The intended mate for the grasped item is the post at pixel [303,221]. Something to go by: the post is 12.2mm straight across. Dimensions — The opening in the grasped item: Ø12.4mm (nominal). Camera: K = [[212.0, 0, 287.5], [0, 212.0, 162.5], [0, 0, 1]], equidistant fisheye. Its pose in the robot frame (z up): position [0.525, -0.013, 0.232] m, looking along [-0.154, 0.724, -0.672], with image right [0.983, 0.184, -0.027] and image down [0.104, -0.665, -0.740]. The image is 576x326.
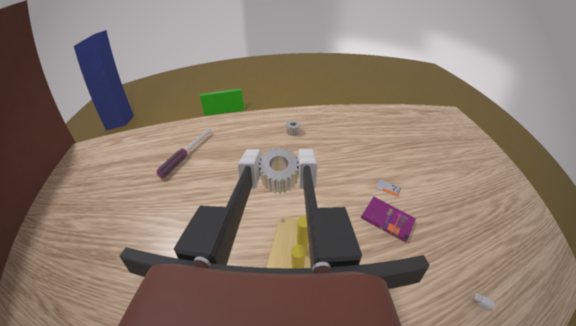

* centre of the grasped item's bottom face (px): (279, 177)
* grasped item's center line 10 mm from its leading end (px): (279, 170)
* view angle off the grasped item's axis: 31°
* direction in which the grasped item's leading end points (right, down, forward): [-0.01, 0.57, 0.82]
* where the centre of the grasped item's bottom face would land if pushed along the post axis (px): (282, 217)
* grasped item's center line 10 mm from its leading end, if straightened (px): (278, 167)
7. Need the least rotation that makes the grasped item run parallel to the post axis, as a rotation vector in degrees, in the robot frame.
[-13, -4, 0]
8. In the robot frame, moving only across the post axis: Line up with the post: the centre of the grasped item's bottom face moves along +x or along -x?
+x
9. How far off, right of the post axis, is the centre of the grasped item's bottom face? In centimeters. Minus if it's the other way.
-1.9
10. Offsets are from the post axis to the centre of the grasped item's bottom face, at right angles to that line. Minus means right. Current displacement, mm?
19 mm
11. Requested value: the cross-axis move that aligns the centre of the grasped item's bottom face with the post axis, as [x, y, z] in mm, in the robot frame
[19.8, -1.4, 0.0]
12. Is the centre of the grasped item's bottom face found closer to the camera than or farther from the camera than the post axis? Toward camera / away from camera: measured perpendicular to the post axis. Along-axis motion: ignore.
farther
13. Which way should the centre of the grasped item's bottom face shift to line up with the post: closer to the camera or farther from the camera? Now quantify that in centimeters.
0.5 cm closer
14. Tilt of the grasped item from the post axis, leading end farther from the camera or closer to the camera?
farther
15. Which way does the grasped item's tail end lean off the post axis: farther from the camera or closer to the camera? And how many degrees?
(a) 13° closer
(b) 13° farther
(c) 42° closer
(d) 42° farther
a
